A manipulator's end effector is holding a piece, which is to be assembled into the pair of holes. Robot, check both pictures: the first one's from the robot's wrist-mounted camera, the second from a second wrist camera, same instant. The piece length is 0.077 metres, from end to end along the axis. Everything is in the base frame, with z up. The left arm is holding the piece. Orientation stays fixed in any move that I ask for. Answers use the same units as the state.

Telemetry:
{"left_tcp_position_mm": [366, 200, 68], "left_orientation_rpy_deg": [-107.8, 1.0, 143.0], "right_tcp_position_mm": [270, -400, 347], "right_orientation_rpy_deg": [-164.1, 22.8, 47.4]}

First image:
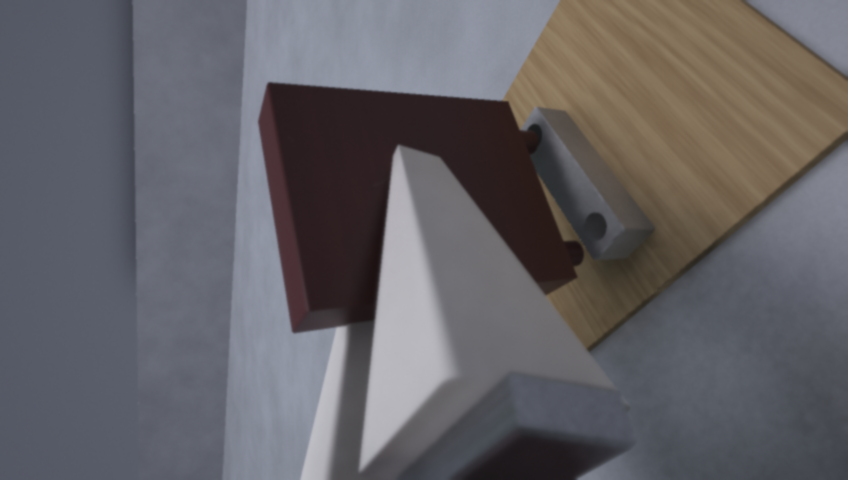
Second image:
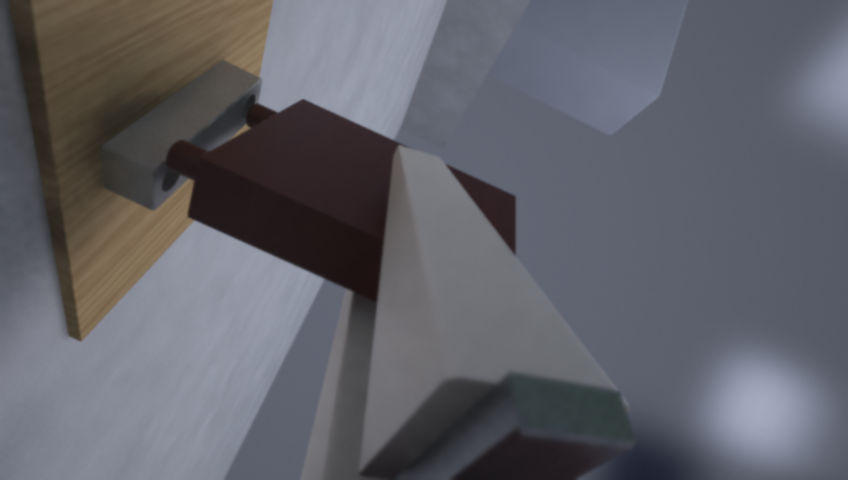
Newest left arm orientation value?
[-107.8, 1.0, 143.0]
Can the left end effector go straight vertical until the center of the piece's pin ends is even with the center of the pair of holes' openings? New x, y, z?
[366, 200, 66]
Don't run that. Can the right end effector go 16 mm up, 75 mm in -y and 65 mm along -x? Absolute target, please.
[205, -475, 363]
